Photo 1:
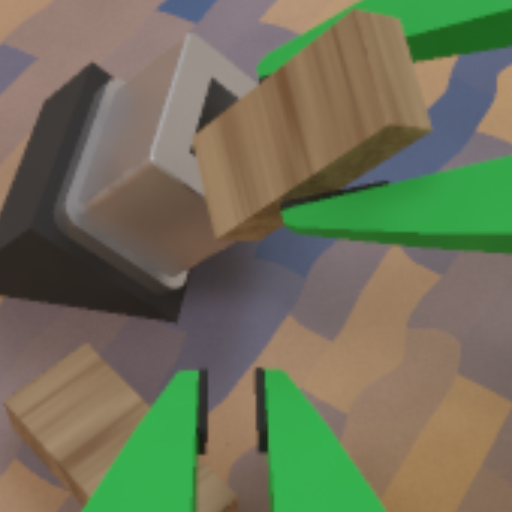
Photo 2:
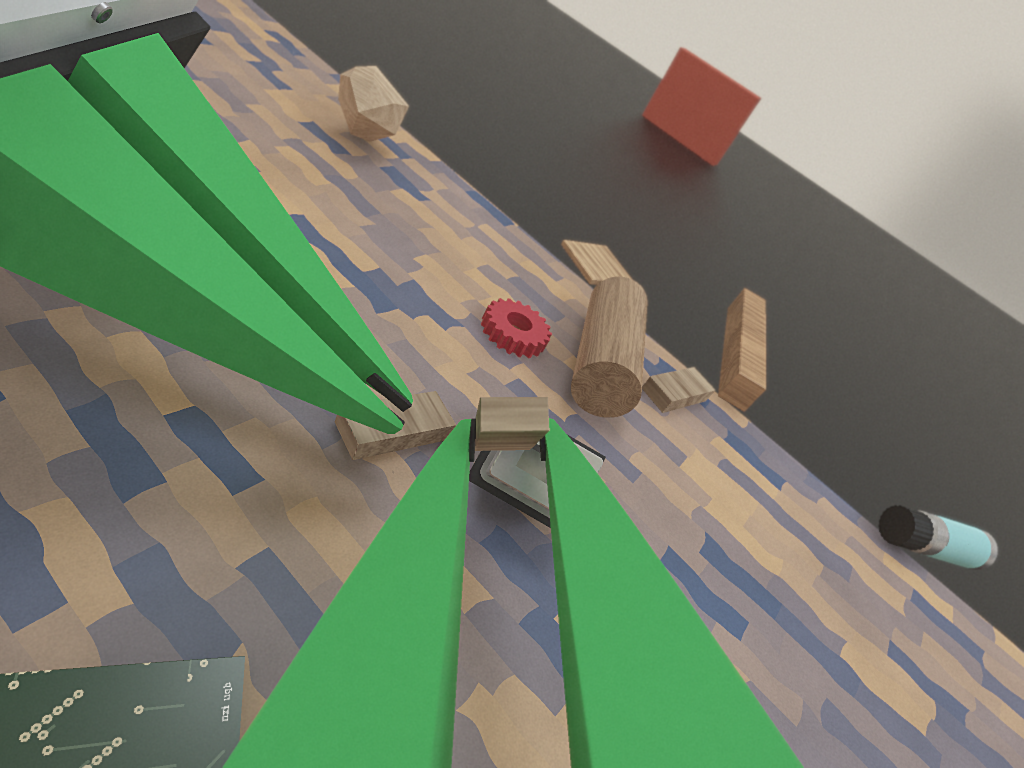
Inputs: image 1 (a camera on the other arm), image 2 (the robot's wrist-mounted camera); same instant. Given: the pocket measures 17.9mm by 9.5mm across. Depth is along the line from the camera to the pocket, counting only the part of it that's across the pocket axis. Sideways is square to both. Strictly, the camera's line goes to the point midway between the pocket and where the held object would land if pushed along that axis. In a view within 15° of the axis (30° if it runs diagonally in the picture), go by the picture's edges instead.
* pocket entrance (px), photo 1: (222, 129)
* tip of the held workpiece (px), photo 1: (224, 190)
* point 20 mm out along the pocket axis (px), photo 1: (304, 73)
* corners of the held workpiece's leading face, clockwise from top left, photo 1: (190, 138), (234, 142), (258, 241), (214, 240)
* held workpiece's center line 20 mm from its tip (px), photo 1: (305, 132)
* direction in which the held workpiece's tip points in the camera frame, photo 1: [-0.59, 0.35, 0.73]
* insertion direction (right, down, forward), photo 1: [-0.66, 0.34, 0.68]
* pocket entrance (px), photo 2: (547, 466)
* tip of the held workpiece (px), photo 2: (502, 436)
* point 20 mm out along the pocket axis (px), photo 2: (557, 466)
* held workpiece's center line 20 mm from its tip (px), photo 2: (507, 426)
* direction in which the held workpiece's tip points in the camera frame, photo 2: [-0.10, 0.23, 0.97]
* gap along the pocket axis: 7 mm
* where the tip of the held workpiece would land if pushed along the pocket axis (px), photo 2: (500, 437)
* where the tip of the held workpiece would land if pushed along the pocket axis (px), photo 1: (198, 206)
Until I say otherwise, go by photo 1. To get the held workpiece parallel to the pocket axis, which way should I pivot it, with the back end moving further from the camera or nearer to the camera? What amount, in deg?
further, 4°
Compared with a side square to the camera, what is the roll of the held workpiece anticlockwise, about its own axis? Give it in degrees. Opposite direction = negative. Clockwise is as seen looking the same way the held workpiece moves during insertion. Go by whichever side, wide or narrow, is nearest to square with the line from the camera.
-30
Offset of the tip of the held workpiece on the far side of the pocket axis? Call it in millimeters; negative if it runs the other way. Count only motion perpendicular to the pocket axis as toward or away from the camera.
-15
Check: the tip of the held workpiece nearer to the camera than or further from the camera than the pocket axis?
nearer
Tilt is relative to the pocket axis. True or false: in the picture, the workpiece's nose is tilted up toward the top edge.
False
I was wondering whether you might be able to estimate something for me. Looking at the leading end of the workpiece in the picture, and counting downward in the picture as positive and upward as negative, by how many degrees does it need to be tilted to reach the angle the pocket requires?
-3°
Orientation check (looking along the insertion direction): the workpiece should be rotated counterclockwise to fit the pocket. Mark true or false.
False
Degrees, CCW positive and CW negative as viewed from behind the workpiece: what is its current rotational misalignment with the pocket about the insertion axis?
31°
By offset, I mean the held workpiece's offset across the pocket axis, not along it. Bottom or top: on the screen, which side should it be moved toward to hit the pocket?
top
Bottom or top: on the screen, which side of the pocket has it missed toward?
bottom
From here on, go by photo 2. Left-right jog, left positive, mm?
-15 mm
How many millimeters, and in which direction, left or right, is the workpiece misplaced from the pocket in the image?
15 mm, left
